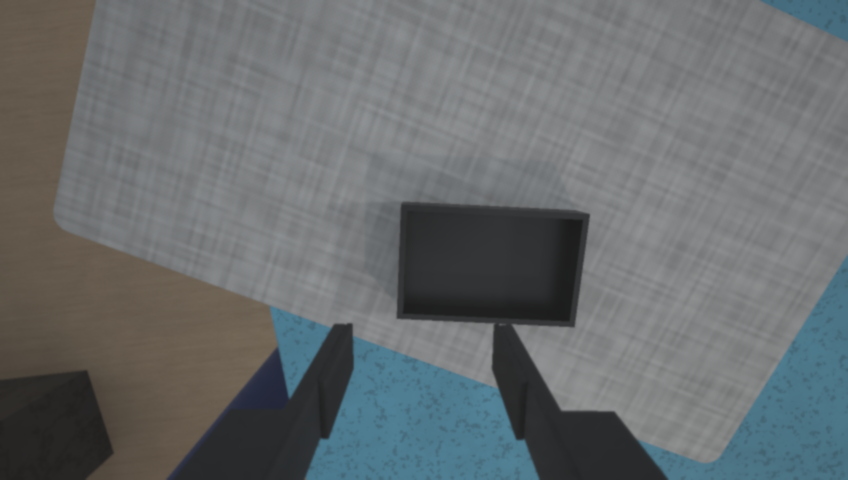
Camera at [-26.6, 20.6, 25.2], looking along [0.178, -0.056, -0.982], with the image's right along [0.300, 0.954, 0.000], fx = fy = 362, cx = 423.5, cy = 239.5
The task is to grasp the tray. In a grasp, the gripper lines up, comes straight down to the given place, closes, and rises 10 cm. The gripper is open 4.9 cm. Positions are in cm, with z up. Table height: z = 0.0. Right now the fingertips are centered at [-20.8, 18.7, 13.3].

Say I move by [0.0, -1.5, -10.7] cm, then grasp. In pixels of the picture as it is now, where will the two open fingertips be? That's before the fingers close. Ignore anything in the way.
[363, 273] and [439, 273]

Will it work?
No.
